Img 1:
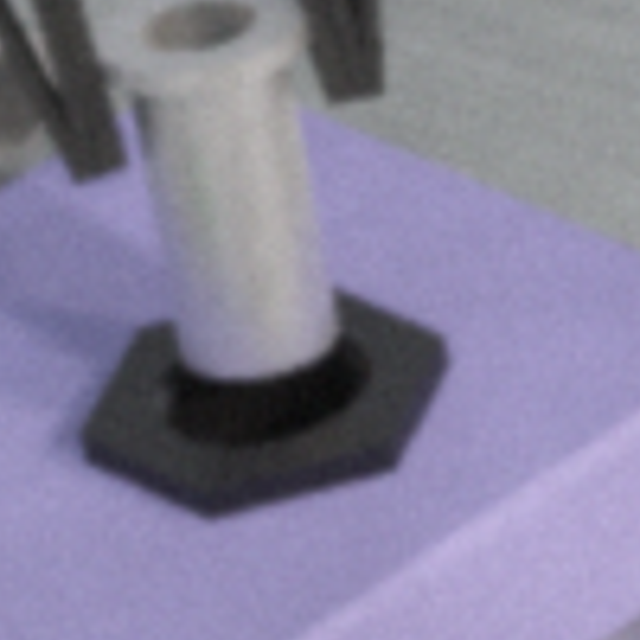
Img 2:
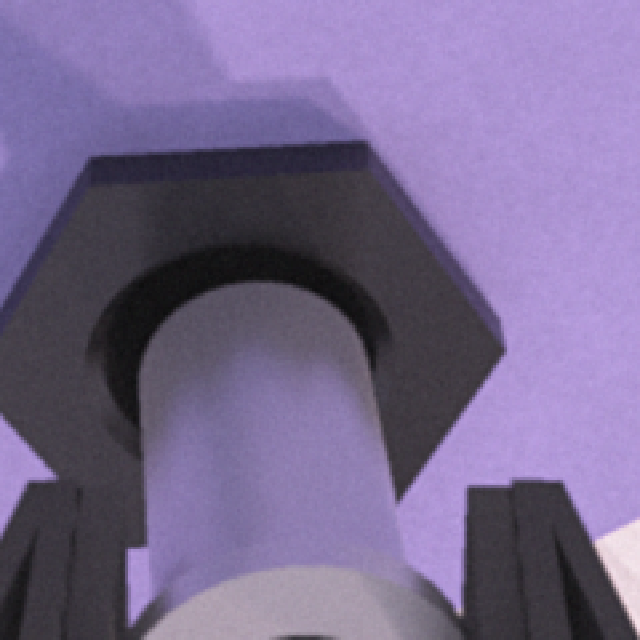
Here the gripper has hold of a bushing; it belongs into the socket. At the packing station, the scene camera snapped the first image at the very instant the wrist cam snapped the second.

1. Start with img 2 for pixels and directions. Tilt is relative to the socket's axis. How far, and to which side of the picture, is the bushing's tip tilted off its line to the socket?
2° to the left
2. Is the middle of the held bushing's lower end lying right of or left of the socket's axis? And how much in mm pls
Right, 1 mm
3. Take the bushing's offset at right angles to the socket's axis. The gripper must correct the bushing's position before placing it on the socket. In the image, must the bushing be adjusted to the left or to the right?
To the left
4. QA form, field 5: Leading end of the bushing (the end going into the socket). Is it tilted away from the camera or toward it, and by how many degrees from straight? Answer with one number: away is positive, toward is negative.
6°
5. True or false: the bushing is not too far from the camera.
True
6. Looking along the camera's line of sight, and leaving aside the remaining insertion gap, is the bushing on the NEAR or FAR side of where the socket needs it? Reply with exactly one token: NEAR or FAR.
NEAR
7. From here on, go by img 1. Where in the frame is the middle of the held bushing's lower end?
[259, 340]
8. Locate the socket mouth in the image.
[261, 384]
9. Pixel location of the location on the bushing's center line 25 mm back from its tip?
[205, 62]
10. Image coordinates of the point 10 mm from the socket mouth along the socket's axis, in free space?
[238, 281]
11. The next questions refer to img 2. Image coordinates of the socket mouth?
[240, 368]
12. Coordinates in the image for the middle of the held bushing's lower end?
[254, 380]
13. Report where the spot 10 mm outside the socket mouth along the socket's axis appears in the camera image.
[247, 485]
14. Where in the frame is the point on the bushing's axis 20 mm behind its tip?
[283, 605]
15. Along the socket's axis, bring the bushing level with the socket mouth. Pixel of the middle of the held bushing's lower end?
[251, 346]
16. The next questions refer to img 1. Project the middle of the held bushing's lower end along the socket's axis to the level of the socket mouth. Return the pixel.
[266, 372]
